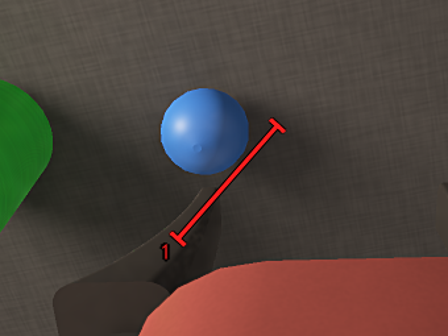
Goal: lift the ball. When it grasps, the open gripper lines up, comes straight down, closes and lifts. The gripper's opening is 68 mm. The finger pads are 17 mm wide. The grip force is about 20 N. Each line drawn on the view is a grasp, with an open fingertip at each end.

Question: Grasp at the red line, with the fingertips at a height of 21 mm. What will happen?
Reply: A finger catches its edge, and pushes it aside.
